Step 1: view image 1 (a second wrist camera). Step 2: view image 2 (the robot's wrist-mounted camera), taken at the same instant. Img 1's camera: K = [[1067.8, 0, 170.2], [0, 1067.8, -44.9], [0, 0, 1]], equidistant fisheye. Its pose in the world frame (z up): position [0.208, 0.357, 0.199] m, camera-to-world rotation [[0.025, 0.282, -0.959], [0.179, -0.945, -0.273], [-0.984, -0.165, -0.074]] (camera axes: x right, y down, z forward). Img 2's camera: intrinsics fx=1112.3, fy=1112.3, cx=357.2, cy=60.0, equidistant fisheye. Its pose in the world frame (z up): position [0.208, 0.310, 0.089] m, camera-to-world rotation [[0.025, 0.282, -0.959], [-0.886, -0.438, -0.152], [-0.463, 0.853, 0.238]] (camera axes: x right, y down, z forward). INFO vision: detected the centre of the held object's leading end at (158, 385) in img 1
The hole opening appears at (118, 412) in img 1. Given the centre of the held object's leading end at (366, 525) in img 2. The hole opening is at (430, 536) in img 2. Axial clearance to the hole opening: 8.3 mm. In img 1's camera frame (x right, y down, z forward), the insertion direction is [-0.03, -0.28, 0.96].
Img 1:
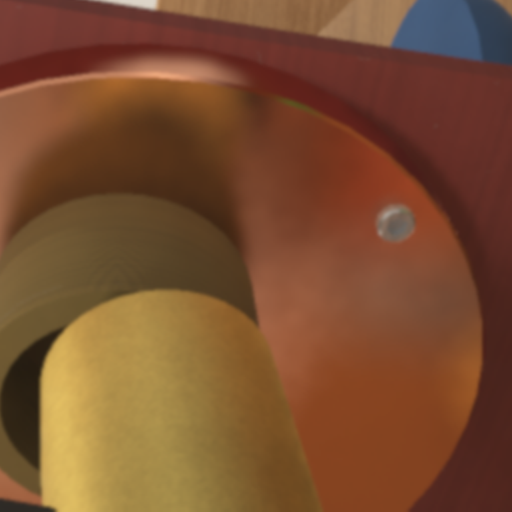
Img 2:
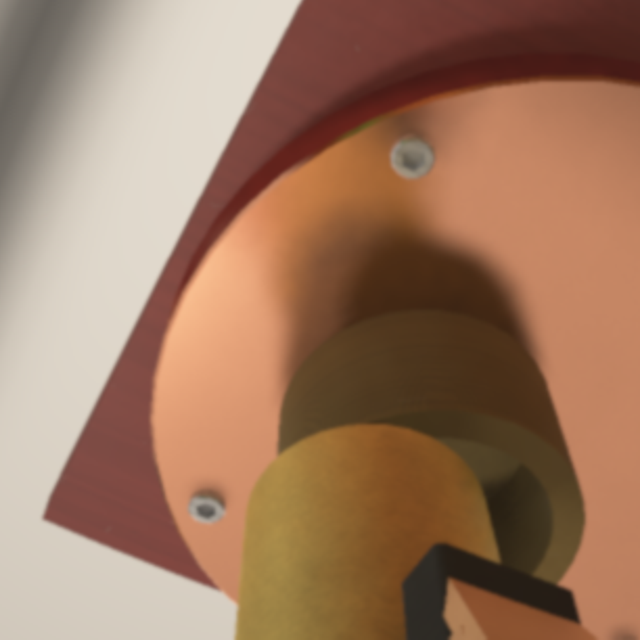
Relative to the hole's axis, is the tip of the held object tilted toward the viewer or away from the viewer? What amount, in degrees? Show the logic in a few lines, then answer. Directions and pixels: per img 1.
If it were straight, the held object would be seen about 39° from end-on
It's seen about 39° from end-on
Its rear end leans 39 - 39 = 0°
Final answer: 0 degrees

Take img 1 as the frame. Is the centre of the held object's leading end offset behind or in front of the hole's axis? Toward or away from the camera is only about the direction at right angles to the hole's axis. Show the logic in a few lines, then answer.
Img 1: tip at (158, 385), hole at (118, 412)
Img 2: tip at (366, 525), hole at (430, 536)
Let g be the gap along the axis, d the offset away from img 1's camera, and s the offset to the right in img 1
s ≈ 6.0 mm
In img 1 it looks -4.1 mm out along the axis: 0.65 g + 0.76 d - 0.02 s = -4.1
In img 2 it looks -8.7 mm across the axis (right is positive): 0.9 d + 0.43 s = -8.7
Solving: g = 8.5 mm, d = -12.5 mm
Final answer: in front

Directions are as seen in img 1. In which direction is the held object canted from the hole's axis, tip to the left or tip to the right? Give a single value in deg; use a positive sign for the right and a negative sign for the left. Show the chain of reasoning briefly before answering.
Tip at (158, 385)
20 mm back along its center line: (173, 478)
If it were straight, that would be at (161, 480)
The difference has a component of 12.4 px to the right
At about 7.72 px/mm, that's 12.4 / 7.72 = 1.6 mm
Its rear end leans asin(1.6 / 20) = 5° that way, so its tip points to the left
Final answer: -5
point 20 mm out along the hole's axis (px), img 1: (116, 500)
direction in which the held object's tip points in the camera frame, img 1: [-0.11, -0.27, 0.96]
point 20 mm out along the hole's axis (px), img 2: (441, 628)
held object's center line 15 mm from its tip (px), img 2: (371, 591)
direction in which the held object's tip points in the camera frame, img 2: [-0.04, -0.20, 0.98]
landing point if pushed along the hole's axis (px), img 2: (364, 490)
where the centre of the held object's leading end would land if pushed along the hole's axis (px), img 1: (157, 351)

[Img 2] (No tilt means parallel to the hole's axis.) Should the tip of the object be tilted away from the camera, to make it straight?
No

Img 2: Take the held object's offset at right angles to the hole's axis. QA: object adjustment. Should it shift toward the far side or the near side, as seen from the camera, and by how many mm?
Far side, 10.5 mm

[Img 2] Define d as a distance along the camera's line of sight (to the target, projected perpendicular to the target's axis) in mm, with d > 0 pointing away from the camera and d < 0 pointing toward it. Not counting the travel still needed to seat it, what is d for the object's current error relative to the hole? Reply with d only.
-10.5
